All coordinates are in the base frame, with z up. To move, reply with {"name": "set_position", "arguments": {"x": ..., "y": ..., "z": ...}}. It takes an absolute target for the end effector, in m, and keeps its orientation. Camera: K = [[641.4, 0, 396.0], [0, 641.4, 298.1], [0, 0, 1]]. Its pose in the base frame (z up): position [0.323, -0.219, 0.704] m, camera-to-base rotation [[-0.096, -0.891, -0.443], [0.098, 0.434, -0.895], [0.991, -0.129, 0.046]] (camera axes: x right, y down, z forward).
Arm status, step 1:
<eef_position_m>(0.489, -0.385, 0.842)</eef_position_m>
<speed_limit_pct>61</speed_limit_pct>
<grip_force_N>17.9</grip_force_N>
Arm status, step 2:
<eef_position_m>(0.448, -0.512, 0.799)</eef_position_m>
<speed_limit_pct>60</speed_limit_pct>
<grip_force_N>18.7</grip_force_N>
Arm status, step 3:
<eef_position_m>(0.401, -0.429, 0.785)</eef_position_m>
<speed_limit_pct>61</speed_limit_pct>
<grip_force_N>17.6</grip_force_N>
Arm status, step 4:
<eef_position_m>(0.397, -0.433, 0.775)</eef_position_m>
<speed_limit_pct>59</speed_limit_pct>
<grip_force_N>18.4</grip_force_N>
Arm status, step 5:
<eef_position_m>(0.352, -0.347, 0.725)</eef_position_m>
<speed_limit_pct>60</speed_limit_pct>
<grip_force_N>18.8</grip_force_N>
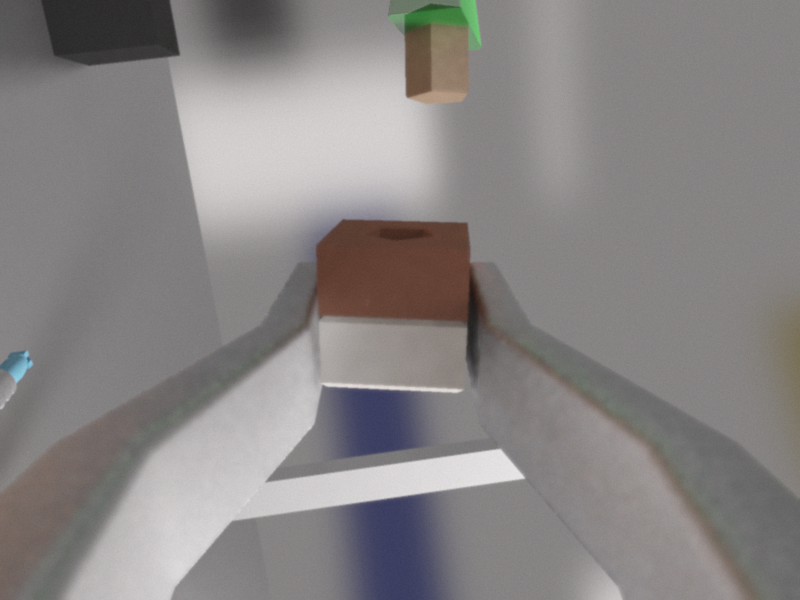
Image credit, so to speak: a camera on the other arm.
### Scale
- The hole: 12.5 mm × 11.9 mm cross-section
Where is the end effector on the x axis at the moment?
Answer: 0.352

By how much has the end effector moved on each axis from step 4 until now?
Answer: (-0.045, 0.086, -0.050)

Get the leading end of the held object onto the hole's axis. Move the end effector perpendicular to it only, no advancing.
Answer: {"name": "set_position", "arguments": {"x": 0.354, "y": -0.343, "z": 0.718}}

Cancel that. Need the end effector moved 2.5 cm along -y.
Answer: {"name": "set_position", "arguments": {"x": 0.352, "y": -0.372, "z": 0.725}}
